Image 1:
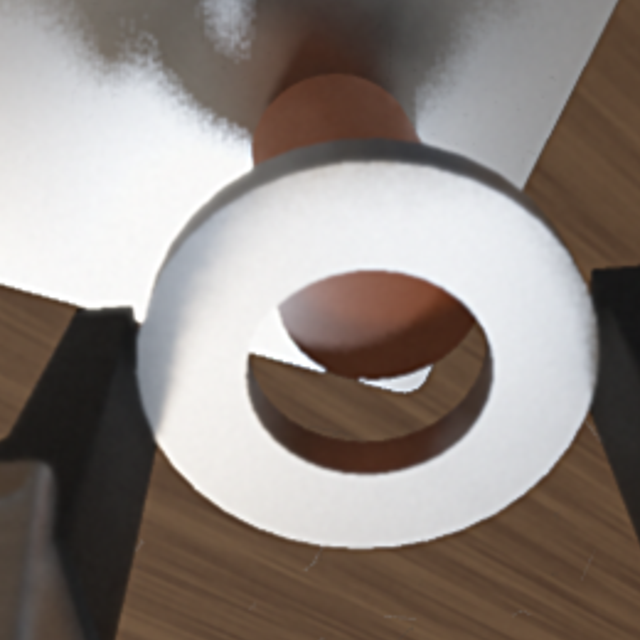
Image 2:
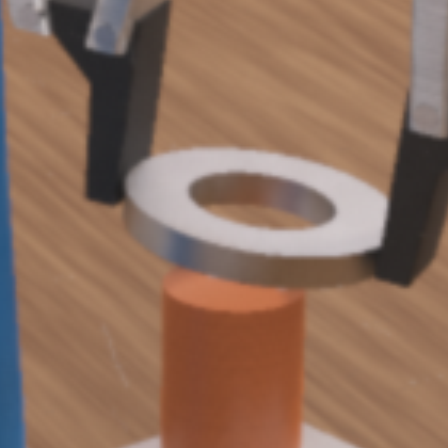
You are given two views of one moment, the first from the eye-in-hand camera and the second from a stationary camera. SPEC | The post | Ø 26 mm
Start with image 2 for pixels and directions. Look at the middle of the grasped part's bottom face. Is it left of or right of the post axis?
Right

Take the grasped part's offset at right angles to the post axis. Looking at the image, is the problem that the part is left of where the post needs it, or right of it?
It's right of it.

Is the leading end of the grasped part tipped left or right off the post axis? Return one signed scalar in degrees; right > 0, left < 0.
-6.8

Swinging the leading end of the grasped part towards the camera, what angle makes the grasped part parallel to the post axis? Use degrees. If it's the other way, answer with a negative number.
1.2

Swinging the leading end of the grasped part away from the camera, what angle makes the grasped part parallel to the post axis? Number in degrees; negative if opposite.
-1.2
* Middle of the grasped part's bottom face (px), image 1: (368, 346)
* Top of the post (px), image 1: (383, 289)
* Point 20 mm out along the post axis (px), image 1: (415, 378)
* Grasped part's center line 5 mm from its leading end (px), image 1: (369, 371)
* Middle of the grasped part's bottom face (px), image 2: (256, 233)
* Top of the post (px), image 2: (234, 284)
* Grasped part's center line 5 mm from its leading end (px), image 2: (260, 208)
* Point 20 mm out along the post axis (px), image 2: (236, 181)
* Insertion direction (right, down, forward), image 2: [0.03, 0.95, 0.31]
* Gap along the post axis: 9.9 mm
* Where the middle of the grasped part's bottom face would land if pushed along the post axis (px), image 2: (255, 284)
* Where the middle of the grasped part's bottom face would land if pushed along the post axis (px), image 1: (355, 304)

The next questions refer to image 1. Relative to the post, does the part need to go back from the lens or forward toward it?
Forward toward the lens, 0.7 mm.
